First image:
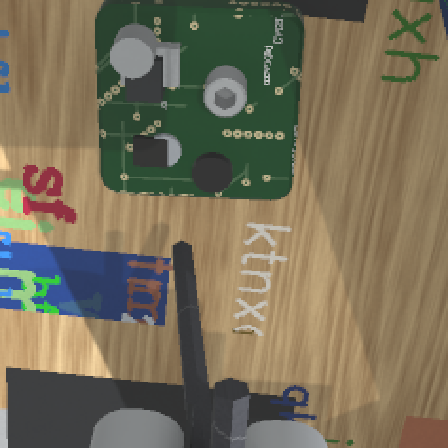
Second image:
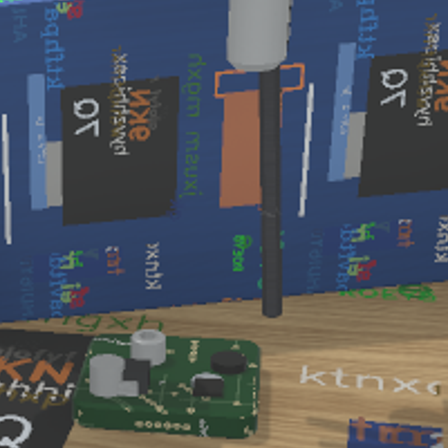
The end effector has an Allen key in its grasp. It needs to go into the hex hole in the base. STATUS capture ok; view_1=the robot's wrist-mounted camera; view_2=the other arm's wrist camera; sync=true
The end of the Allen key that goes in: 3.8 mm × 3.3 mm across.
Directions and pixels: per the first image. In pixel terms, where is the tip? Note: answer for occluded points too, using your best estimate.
[181, 249]
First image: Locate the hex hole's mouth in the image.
[225, 98]
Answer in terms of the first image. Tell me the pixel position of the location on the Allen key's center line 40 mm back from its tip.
[196, 391]
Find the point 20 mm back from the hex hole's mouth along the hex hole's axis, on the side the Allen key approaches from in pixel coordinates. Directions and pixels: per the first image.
[219, 155]
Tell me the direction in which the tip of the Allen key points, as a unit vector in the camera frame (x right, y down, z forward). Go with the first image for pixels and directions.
[-0.09, -0.46, 0.89]
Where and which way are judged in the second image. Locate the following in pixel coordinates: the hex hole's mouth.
[148, 335]
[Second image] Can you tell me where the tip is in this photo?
[272, 315]
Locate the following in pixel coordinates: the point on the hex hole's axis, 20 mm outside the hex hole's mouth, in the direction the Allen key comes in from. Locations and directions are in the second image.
[150, 248]
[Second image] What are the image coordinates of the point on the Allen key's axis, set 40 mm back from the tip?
[269, 116]
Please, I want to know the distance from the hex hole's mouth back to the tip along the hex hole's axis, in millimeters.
8.8 mm
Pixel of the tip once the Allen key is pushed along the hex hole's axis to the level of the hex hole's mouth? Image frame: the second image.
[269, 354]
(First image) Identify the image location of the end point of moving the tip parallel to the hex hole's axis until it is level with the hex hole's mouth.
[185, 222]
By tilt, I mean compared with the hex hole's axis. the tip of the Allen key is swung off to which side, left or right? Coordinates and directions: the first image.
left
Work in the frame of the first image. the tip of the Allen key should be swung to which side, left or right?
right
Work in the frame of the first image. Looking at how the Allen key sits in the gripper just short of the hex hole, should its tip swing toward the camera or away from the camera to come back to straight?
Its tip should swing 4.8° toward the camera.
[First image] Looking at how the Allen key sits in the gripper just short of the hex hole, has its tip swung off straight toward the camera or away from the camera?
Its tip has swung 4.8° away from the camera.
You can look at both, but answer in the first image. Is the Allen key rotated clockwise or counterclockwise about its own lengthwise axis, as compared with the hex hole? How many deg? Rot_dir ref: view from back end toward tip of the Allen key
clockwise, 1.9 degrees
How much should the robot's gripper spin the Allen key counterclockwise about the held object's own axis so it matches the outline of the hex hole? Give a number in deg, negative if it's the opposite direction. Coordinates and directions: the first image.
1.9
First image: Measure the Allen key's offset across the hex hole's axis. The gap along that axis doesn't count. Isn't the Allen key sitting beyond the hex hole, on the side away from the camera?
Yes
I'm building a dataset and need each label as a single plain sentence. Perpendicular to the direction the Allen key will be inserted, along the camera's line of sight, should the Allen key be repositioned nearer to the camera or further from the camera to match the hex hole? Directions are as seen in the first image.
It should be repositioned nearer to the camera.
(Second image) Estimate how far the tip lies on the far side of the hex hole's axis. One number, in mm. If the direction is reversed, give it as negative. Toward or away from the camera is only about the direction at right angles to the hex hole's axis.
-7.3
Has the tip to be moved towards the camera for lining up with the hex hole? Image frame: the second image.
no
